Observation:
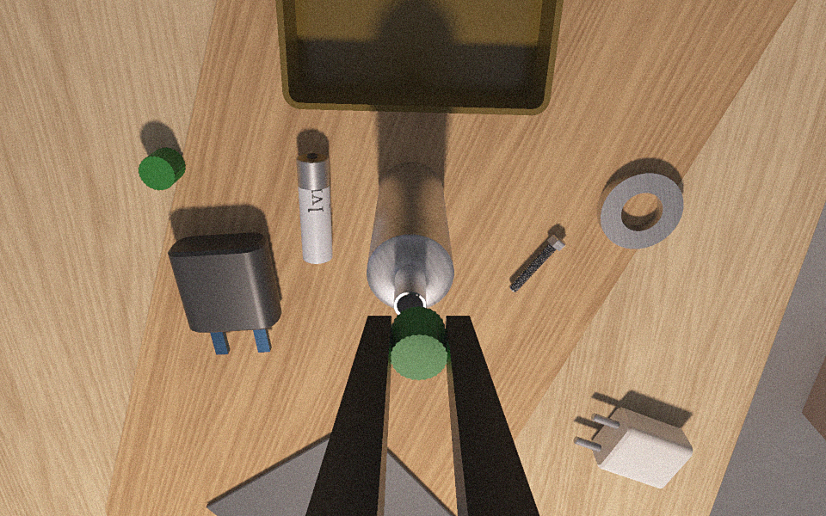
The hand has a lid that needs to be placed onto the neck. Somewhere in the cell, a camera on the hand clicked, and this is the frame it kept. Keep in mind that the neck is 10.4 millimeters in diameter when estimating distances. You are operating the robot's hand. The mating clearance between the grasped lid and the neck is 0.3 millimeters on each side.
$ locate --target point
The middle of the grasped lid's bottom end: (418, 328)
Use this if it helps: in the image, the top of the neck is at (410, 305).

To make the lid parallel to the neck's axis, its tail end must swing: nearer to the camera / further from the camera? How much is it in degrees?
Nearer, 1°
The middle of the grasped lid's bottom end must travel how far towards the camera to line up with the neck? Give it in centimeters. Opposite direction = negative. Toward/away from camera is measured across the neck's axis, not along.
0.05
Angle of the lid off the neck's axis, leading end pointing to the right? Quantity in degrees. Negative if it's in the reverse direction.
0
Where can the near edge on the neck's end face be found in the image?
(409, 291)
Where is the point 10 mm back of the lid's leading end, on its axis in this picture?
(418, 349)
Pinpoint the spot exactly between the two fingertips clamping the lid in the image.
(418, 329)
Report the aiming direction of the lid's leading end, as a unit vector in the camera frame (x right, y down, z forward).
[-0.01, -0.47, 0.88]
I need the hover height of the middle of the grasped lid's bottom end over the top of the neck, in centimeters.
1.21 cm
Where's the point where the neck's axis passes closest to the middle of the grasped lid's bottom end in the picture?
(409, 327)
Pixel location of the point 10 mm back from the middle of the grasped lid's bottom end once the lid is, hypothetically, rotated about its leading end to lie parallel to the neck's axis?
(418, 348)
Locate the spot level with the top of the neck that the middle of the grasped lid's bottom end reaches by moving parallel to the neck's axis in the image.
(418, 307)
